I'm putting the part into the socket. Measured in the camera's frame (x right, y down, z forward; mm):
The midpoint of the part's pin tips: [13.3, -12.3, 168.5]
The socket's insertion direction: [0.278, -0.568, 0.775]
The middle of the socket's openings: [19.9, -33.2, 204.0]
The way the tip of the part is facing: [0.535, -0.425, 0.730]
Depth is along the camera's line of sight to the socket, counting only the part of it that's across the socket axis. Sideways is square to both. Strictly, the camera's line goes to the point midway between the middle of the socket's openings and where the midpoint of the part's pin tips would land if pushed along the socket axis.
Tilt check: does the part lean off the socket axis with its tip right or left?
Right
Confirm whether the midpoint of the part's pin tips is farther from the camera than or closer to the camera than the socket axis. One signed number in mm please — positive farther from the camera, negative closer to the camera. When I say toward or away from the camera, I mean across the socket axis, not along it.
-5.4
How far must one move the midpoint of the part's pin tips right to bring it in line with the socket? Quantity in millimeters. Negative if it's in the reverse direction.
-3.5
